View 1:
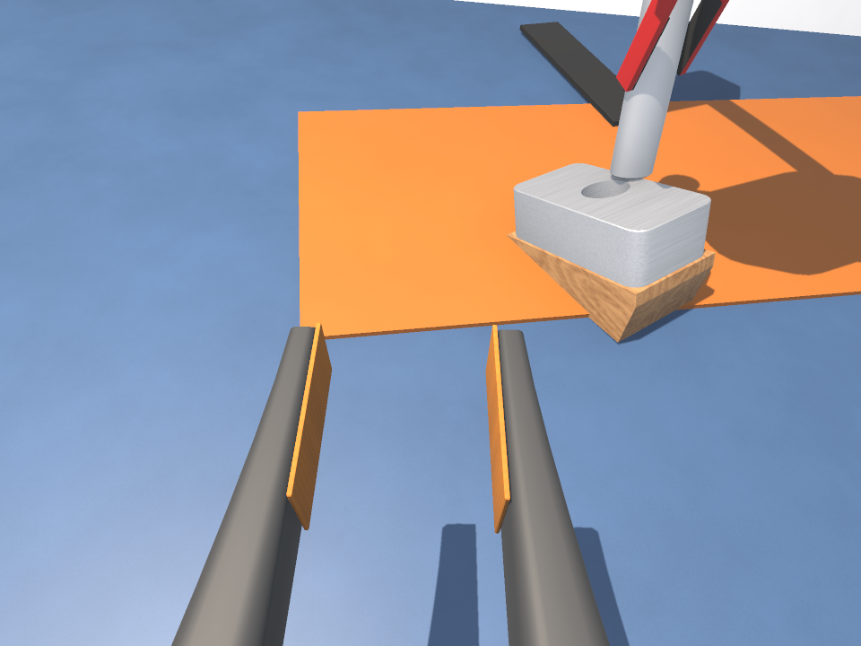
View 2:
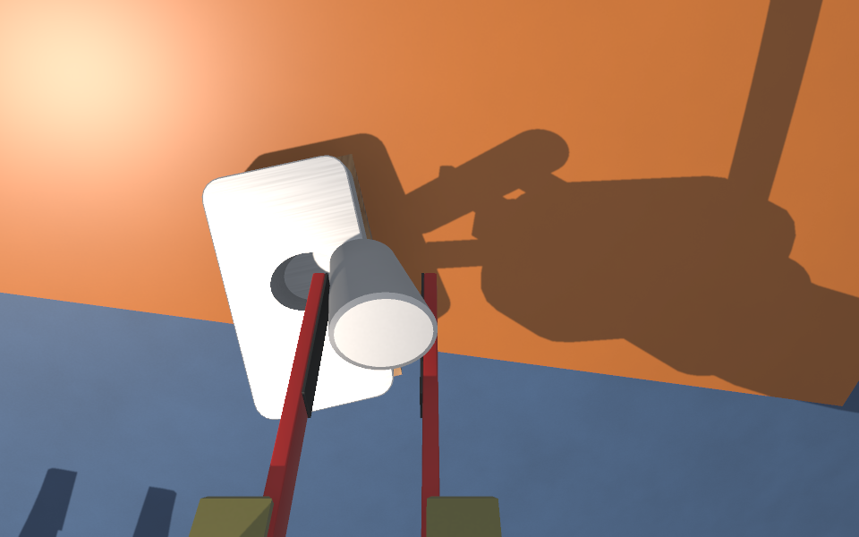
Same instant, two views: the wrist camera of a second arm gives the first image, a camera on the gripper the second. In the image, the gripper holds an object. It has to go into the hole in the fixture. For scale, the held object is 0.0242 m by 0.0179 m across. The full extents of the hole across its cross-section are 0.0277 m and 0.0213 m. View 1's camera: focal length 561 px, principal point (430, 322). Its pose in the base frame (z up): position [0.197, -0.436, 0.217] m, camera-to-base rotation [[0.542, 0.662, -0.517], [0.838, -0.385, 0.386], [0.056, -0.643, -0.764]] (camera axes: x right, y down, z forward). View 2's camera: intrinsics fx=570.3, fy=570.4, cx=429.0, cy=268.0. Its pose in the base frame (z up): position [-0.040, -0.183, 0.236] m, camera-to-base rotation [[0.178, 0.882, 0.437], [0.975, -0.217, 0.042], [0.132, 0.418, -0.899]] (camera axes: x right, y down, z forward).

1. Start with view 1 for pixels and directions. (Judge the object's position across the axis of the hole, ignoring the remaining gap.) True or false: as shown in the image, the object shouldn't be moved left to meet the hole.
False

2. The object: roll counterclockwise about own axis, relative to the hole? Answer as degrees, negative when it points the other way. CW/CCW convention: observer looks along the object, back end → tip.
-12.4

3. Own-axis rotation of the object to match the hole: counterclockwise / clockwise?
Counterclockwise

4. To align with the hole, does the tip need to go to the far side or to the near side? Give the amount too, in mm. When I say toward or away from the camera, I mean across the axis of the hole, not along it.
17.9 mm to the near side

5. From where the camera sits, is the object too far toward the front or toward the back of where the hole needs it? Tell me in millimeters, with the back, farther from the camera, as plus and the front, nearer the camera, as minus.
+17.9 mm
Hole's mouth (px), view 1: (605, 189)
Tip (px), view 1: (630, 173)
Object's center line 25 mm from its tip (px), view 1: (640, 126)
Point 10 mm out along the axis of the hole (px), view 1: (606, 170)
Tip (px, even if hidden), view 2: (363, 262)
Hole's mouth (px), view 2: (307, 281)
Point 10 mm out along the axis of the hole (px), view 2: (303, 285)
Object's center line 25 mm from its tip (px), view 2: (367, 276)
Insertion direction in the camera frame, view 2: [-0.06, -0.09, 0.99]
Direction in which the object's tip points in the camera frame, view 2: [-0.17, -0.19, 0.97]
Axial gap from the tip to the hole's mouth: 1.5 mm
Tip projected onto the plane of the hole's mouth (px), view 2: (363, 262)
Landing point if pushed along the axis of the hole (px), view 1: (630, 176)

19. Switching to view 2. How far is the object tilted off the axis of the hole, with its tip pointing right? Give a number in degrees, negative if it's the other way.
-5.9

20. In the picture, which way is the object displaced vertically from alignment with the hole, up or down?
Up

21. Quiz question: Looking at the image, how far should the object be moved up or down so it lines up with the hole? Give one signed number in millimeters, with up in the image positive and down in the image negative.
-7.2 mm
